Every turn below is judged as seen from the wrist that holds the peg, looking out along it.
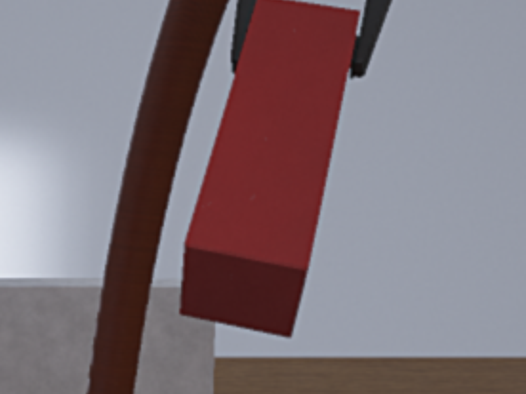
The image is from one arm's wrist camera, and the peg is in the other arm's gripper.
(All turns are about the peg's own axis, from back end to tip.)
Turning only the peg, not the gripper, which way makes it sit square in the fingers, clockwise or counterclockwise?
Clockwise
